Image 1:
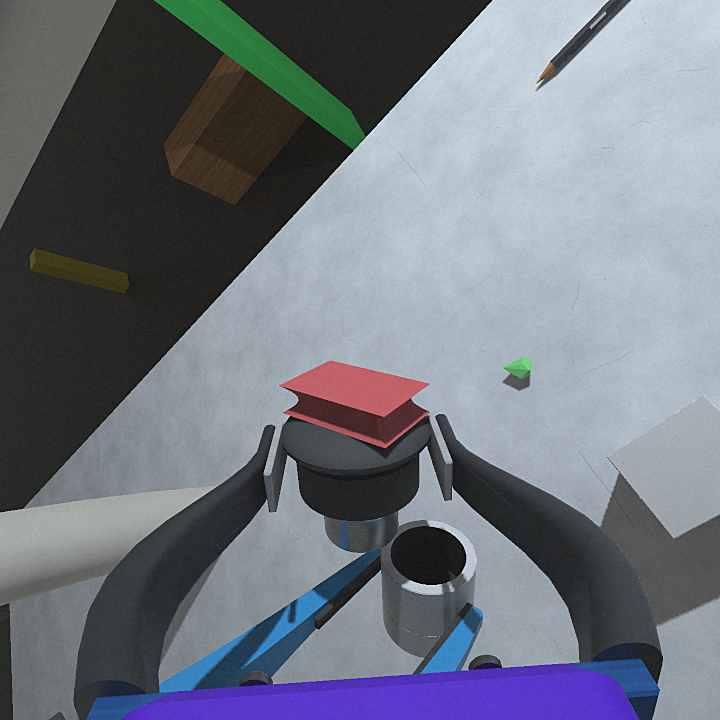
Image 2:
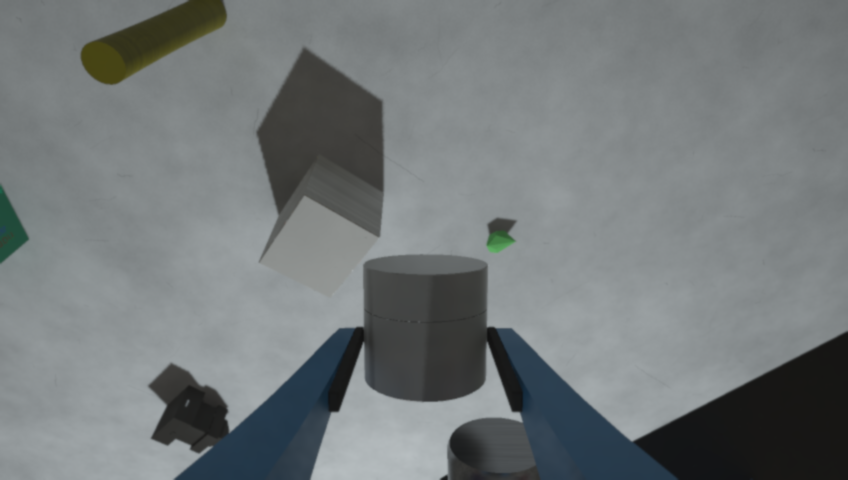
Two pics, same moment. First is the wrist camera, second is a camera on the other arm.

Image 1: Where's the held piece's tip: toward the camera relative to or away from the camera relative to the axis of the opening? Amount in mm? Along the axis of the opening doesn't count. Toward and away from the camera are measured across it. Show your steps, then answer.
Image 1: tip at [362, 527], opening at [428, 553]
Image 2: tip at [497, 442], opening at [425, 375]
Let g be the gap along the axis, d the offset away from image 1's camera, and s the offset to the right in image 1
s ≈ -25.4 mm
In image 1 it looks 7.7 mm out along the axis: 0.69 g + 0.72 d + 0.07 s = 7.7
In image 2 it looks 18.0 mm out along the axis: 0.92 g - 0.3 d - 0.24 s = 18.0
Solving: g = 13.1 mm, d = 0.6 mm
Answer: Away, 0.6 mm
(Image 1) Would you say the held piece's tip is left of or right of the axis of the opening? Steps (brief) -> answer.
Tip at [362, 527], opening at [428, 553]
Gap along the axis ≈ 13.2 mm
Pushed straight in, it lands at [363, 552]
Its miss has a component of 64.4 px left
Scale that way ≈ 2.53 px/mm
Offset = 64.4 / 2.53 = 25.5 mm
Answer: Left
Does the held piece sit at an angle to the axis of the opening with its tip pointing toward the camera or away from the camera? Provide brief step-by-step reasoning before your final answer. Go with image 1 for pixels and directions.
Tip at [362, 527]
50 mm back along its center line: [355, 411]
If it were straight, that would be at [355, 415]
The difference has a component of 4.0 px away from the camera
At about 1.49 px/mm, that's 4.0 / 1.49 = 2.7 mm
Its back end leans asin(2.7 / 50) = 3° that way, so its tip points toward the camera
Answer: Toward
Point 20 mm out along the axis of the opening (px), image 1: [428, 513]
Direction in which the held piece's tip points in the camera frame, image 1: [0.05, 0.93, 0.36]
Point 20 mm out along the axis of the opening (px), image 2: [425, 436]
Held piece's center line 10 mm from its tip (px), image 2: [497, 474]
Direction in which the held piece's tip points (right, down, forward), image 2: [-0.03, -0.99, -0.15]
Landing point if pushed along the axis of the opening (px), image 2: [498, 397]
